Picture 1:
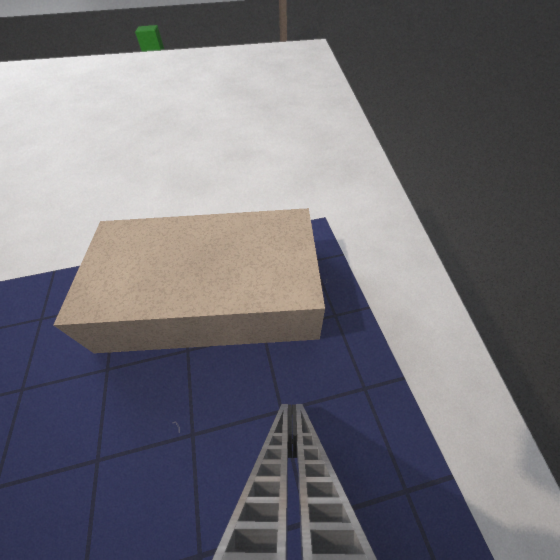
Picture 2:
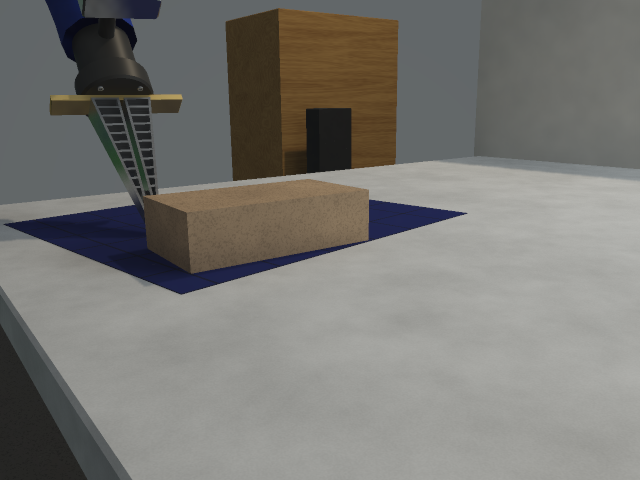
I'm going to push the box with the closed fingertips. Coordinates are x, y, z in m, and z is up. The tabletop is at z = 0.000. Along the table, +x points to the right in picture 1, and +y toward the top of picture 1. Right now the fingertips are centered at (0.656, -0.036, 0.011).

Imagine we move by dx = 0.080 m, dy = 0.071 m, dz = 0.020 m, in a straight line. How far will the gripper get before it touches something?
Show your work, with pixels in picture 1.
Path of the gripper's tip: (292, 414) to (422, 279)
Height above the table: 0.011 m to 0.031 m
Nothing is in the way.
Answer: All the way

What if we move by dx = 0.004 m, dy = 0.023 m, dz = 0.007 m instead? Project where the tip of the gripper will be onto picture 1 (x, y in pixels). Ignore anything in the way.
(298, 366)

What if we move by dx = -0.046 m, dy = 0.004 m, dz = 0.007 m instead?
(202, 402)
